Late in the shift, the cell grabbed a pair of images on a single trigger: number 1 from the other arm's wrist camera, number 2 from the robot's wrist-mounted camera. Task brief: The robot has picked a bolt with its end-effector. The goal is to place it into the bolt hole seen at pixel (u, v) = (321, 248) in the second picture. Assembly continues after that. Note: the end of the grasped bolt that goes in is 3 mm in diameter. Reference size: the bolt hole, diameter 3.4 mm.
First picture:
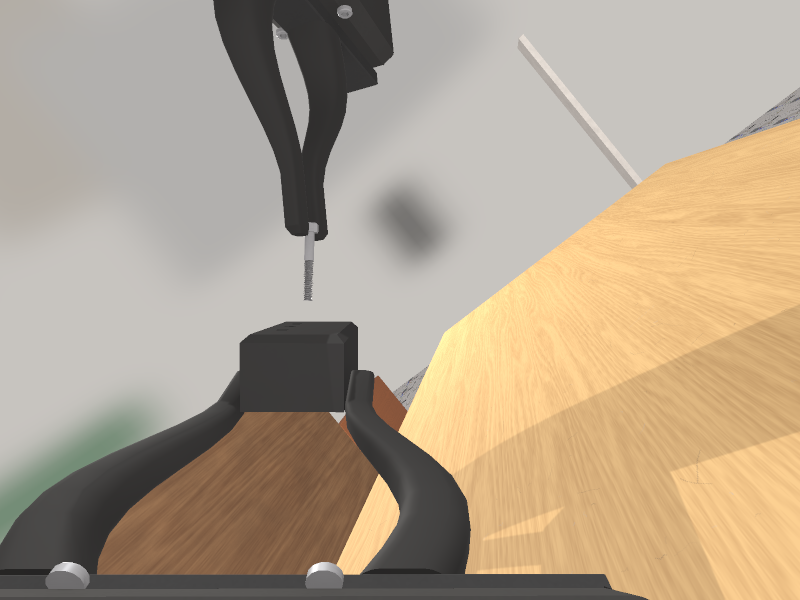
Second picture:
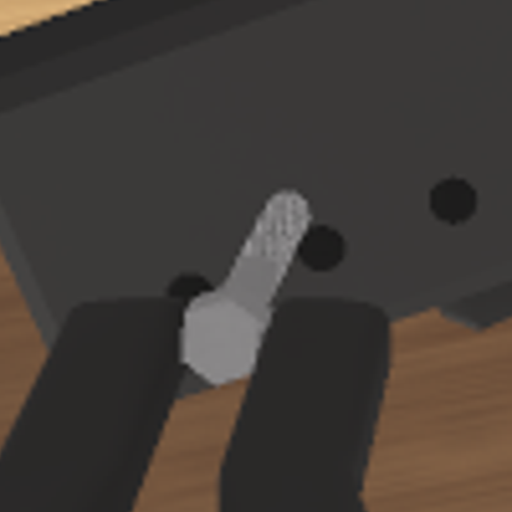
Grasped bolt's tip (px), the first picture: (307, 300)
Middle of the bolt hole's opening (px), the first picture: (290, 326)
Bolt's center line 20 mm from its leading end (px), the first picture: (309, 234)
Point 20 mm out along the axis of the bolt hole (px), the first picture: (289, 260)
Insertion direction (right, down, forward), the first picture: [-0.01, 1.00, 0.04]
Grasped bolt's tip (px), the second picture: (288, 212)
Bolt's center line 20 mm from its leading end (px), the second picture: (232, 321)
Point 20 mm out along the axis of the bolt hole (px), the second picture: (289, 358)
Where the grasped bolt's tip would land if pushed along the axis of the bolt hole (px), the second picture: (301, 175)
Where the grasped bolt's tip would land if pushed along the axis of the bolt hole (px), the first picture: (307, 327)
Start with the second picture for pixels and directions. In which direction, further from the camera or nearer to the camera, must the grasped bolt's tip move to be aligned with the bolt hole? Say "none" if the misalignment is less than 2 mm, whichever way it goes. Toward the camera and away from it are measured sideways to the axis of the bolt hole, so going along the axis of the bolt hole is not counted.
Further
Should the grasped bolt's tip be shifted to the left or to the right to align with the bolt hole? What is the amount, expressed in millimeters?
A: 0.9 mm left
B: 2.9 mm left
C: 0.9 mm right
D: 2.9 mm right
D
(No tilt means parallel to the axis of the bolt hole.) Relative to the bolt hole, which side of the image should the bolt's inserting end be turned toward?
Left
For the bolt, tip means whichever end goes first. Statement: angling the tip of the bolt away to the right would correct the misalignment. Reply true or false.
false
